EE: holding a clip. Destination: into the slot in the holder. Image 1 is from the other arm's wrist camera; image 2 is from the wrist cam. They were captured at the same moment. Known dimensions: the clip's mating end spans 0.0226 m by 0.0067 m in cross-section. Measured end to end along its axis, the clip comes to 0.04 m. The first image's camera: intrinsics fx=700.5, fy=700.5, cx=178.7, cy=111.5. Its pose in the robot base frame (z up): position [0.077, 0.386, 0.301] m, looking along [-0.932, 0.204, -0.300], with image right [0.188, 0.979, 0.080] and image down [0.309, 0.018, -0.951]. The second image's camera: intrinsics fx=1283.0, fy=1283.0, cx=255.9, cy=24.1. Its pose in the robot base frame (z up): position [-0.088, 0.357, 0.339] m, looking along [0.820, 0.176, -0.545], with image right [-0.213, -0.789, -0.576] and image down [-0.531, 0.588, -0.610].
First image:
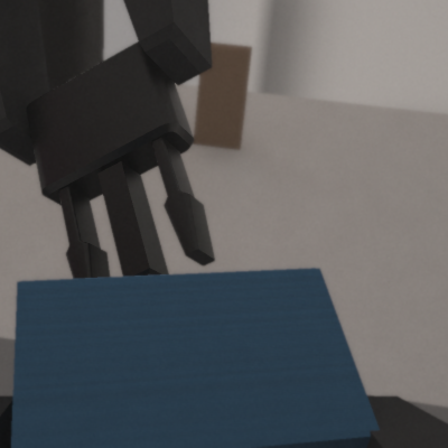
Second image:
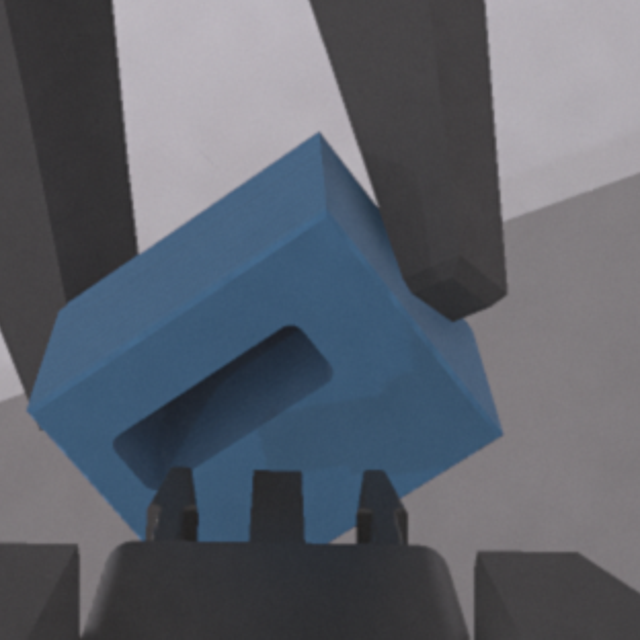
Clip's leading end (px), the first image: [148, 282]
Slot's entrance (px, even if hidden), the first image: [181, 324]
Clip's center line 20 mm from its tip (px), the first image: [119, 171]
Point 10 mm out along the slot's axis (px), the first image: [171, 264]
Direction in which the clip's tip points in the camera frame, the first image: [0.27, 0.78, -0.56]
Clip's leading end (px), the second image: [277, 504]
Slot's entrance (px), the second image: [221, 409]
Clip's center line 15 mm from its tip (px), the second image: [276, 572]
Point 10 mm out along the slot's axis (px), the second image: [217, 468]
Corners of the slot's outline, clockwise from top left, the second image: [106, 442], [293, 319], [339, 375], [153, 495]
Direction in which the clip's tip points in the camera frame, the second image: [0.02, 0.00, 1.00]
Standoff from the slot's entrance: 11.2 mm
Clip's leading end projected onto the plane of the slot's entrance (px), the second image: [277, 435]
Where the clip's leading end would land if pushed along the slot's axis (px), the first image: [157, 349]
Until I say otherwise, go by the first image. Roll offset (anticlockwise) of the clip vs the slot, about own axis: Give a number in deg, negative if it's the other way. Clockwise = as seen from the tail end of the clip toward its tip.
-37
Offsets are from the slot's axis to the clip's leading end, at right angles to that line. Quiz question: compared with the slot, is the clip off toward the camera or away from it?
Away from it
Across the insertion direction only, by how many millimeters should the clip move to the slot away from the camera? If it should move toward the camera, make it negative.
-5.0 mm
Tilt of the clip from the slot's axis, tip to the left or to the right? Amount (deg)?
6° right
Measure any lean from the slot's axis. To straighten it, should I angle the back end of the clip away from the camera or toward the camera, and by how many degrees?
Away from the camera, 14 degrees
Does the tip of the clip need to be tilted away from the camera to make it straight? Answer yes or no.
no
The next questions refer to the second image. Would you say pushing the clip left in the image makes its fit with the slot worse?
No
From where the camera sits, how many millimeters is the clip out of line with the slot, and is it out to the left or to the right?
5.7 mm, to the right
